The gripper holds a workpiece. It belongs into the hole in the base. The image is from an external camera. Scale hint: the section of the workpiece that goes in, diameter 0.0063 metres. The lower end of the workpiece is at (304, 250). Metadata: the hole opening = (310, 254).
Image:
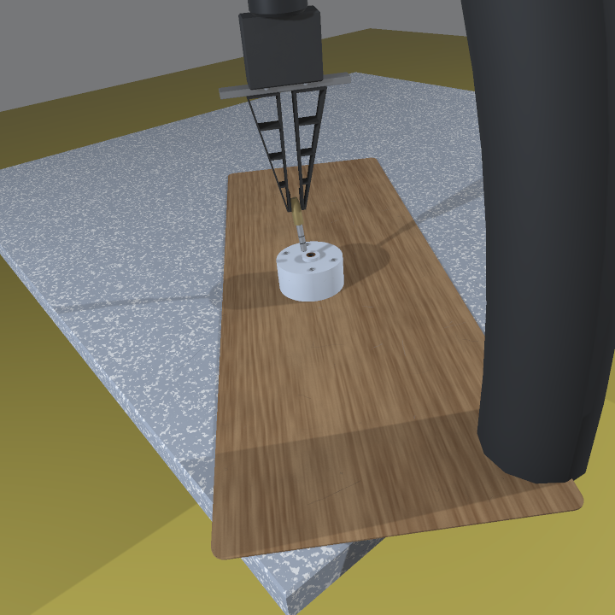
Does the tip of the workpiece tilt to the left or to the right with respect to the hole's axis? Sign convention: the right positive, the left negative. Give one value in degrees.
5
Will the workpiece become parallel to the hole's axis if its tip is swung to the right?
No
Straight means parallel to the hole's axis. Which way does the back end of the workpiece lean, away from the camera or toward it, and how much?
Away from the camera, 7 degrees.
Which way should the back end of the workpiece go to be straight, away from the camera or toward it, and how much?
Toward the camera, 7 degrees.
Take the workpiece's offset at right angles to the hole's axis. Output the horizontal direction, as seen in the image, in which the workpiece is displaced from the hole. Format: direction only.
left
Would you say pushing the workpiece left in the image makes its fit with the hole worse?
Yes
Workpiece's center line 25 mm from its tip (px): (299, 228)
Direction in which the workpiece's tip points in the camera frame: [0.18, 0.87, 0.45]
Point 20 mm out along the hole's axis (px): (309, 237)
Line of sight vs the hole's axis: 61 deg
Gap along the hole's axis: 5 mm
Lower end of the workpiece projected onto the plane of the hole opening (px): (304, 255)
